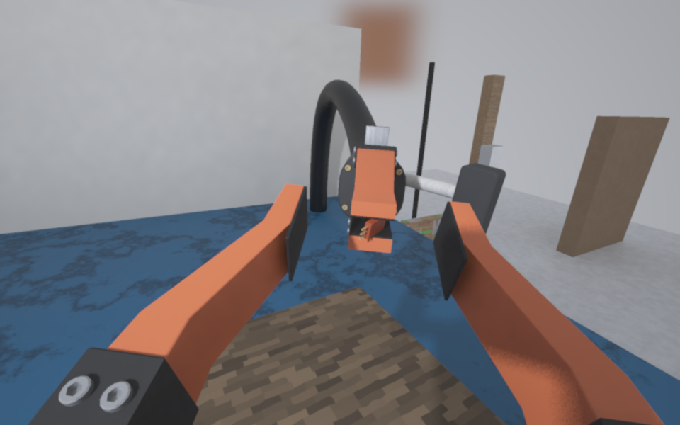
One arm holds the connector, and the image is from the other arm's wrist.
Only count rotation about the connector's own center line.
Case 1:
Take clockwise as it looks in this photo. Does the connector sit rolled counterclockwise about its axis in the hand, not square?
No
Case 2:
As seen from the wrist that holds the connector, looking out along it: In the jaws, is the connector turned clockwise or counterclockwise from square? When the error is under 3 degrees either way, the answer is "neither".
Counterclockwise
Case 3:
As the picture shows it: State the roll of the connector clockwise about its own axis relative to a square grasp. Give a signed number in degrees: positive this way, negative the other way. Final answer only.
+10
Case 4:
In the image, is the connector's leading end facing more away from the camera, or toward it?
Toward
